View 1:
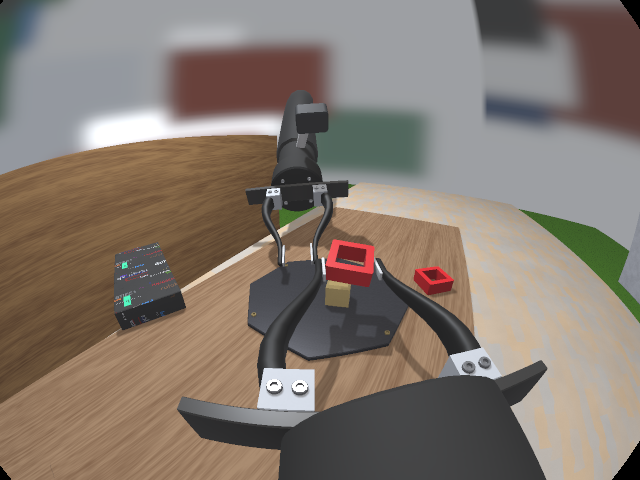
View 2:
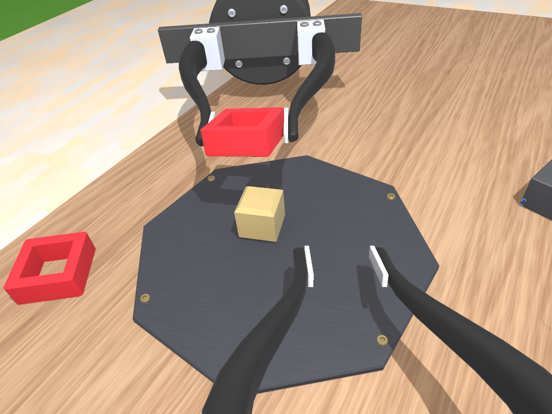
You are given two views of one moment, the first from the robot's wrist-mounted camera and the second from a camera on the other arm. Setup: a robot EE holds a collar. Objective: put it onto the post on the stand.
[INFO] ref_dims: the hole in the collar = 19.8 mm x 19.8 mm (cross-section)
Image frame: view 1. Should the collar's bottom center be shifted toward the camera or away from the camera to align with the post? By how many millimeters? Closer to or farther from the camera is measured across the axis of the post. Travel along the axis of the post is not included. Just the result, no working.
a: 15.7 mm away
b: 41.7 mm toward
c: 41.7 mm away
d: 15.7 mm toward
a
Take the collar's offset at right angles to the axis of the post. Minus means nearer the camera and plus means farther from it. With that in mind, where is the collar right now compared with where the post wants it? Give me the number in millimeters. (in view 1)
-15.7 mm
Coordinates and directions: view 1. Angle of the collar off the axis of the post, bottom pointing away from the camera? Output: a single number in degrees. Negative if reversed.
12
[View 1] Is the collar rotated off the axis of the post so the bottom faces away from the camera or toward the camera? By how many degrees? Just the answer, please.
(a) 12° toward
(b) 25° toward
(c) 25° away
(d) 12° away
d
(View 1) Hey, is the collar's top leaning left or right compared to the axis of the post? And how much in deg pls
right, 4°
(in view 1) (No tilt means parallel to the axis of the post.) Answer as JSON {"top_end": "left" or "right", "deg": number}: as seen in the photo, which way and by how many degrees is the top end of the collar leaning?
{"top_end": "right", "deg": 4}
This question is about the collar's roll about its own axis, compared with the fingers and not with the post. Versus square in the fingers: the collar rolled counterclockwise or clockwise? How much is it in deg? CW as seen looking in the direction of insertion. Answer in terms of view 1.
clockwise, 13°
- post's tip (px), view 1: (339, 280)
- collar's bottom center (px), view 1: (349, 268)
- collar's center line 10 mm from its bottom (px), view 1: (351, 257)
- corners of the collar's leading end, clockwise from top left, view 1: (331, 252), (371, 259), (369, 287), (323, 279)
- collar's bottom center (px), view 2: (247, 143)
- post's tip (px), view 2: (258, 197)
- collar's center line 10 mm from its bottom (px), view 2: (244, 123)
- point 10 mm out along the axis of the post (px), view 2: (256, 181)
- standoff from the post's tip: 20.1 mm
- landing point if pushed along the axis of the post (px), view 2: (252, 176)
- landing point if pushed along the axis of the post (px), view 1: (347, 292)
